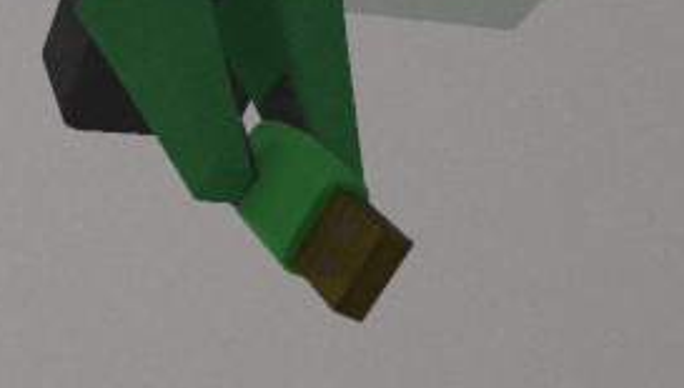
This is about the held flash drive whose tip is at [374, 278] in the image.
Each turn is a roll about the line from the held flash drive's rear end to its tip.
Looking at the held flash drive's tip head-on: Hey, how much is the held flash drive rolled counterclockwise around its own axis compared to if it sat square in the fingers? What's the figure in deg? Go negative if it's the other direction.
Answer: -17
